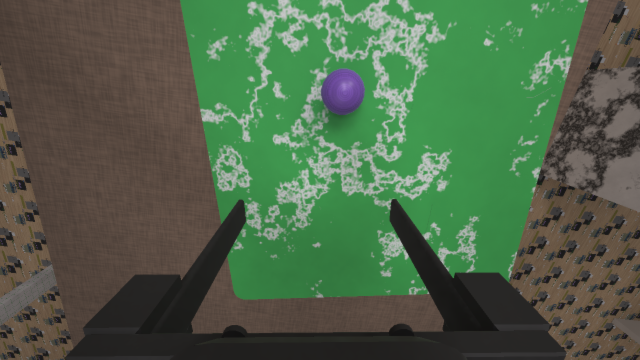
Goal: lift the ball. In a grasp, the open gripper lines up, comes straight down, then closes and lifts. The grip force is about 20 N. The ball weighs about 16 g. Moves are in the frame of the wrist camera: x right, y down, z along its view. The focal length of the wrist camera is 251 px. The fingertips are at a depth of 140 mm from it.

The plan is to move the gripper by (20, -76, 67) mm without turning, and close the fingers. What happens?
It slips out of the fingers as they lift.

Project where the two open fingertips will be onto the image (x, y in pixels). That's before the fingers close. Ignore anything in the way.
(293, 108) and (391, 108)

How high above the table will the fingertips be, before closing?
28 mm

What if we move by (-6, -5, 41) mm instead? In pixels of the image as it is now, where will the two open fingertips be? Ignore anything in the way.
(253, 196) and (365, 196)

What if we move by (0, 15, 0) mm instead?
(245, 237) and (390, 236)
